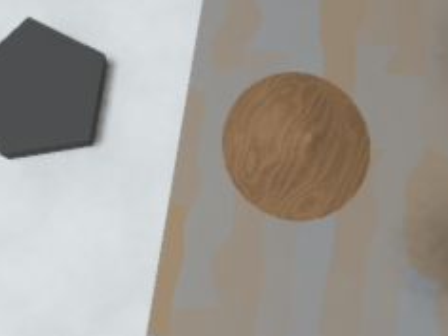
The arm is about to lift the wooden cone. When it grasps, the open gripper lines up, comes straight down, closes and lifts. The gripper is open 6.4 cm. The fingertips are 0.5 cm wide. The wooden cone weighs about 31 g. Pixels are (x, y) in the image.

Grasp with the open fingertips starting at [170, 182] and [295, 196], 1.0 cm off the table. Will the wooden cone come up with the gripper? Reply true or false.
false
